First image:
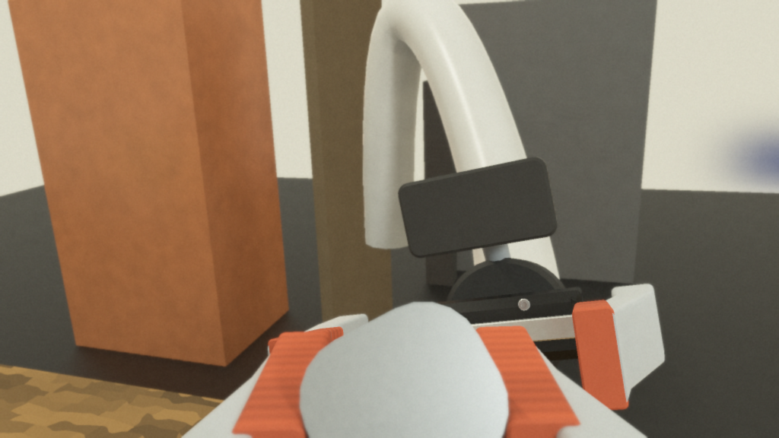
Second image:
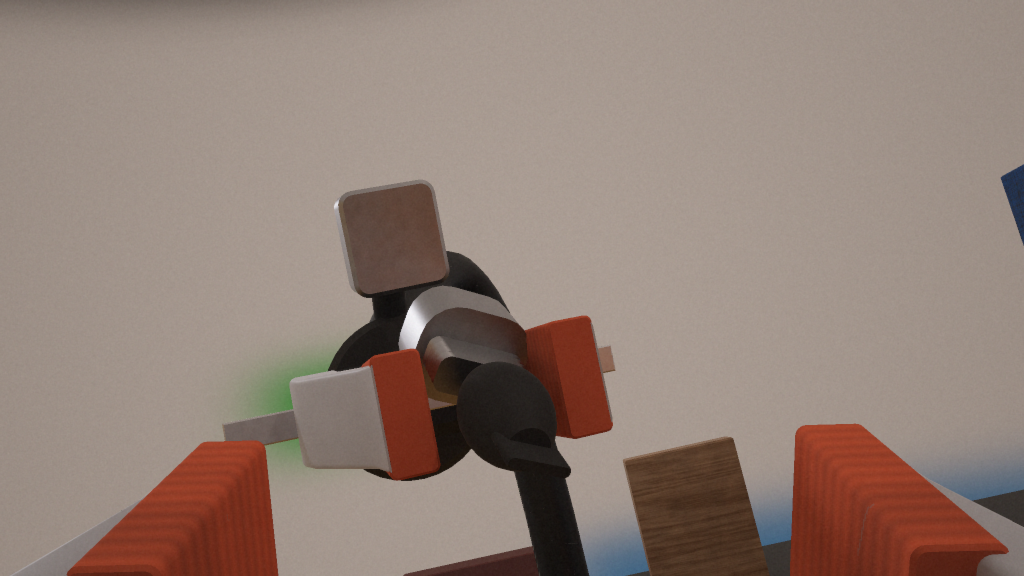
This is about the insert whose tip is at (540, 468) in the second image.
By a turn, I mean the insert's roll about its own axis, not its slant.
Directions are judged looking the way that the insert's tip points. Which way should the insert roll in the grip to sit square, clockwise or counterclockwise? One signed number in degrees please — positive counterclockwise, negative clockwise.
-26
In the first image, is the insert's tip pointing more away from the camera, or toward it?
Away
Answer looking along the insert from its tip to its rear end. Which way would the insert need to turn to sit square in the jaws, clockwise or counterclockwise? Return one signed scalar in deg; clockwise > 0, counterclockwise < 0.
-26
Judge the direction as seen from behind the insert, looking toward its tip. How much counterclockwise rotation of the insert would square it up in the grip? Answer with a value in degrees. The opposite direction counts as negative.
-26
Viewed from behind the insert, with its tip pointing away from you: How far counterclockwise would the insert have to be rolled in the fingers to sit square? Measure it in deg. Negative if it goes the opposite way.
-26
